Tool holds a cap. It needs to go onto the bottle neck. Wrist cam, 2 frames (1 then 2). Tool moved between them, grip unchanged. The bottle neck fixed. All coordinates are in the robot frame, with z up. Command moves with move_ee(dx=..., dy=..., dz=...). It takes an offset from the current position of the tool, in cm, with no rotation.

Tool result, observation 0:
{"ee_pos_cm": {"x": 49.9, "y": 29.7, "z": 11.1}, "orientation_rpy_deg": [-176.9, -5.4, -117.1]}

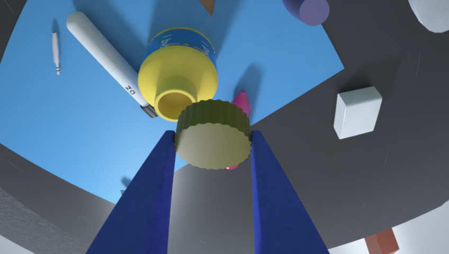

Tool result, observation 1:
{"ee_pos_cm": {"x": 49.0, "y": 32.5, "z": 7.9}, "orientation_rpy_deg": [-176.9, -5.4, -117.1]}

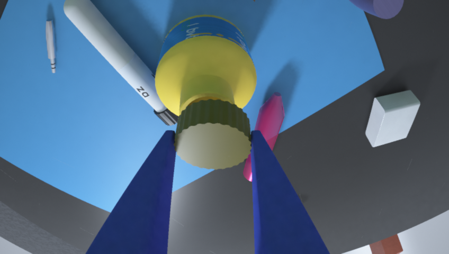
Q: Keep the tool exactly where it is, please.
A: move_ee(dx=0.0, dy=0.0, dz=0.0)

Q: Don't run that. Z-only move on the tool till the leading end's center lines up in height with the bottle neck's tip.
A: move_ee(dx=0.0, dy=0.0, dz=-1.1)
